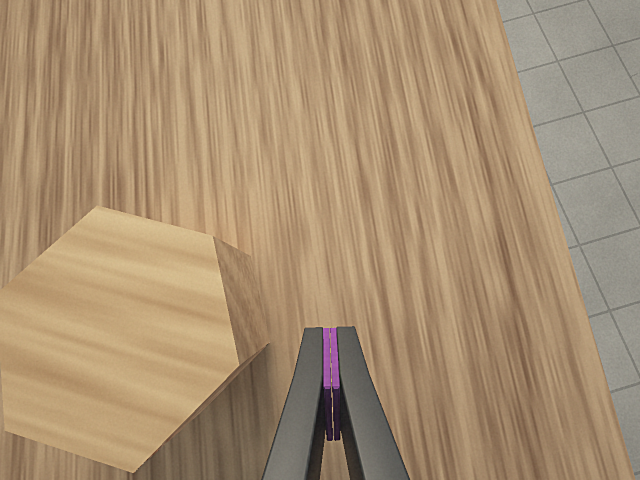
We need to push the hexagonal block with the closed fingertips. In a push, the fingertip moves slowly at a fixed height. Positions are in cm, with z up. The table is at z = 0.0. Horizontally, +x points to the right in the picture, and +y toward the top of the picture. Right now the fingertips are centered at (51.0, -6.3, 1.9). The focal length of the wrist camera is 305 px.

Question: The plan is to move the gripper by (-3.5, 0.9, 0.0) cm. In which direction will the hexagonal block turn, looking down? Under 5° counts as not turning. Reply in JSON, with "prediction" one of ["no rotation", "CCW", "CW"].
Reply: {"prediction": "no rotation"}
